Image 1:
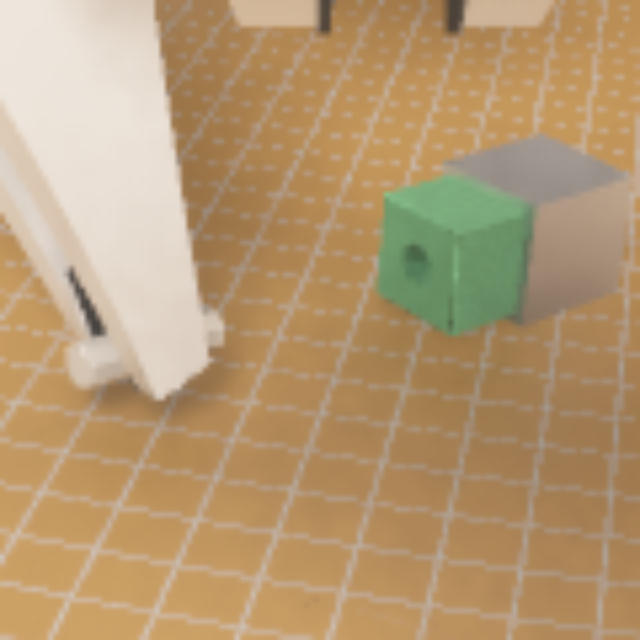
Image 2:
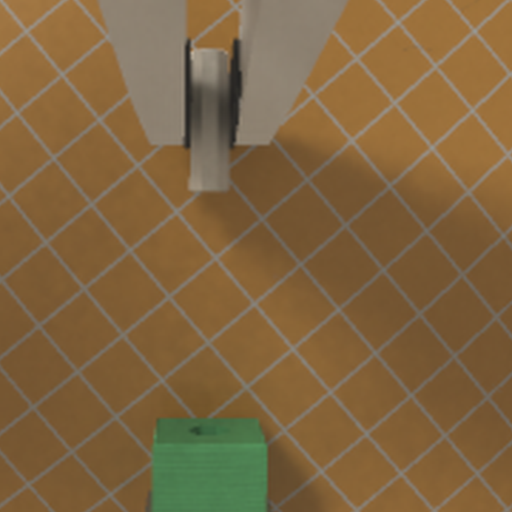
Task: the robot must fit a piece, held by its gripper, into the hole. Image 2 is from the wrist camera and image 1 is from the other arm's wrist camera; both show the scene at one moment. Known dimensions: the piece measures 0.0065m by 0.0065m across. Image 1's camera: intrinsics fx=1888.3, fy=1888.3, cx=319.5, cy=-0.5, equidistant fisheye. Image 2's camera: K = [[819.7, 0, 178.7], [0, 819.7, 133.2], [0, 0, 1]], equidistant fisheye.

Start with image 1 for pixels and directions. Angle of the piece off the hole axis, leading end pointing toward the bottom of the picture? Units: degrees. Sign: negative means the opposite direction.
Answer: 0
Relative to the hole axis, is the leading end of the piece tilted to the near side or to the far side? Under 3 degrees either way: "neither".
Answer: neither
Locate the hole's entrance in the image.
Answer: [416, 265]
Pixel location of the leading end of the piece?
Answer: [212, 325]
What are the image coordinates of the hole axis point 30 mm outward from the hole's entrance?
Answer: [271, 310]
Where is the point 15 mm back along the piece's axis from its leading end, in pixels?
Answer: [129, 351]
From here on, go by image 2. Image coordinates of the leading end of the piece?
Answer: [209, 191]
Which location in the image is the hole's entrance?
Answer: [208, 430]
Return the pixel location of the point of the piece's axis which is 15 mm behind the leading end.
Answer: [209, 103]
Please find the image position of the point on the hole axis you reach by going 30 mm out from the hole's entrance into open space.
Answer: [209, 258]
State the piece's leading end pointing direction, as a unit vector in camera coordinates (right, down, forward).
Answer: [0.00, 0.99, -0.11]
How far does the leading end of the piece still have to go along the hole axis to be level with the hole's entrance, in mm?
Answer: 41.2 mm
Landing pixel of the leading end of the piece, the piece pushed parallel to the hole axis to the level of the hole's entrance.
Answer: [208, 431]
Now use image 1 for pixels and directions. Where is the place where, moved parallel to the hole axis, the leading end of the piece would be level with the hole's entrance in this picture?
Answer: [416, 262]
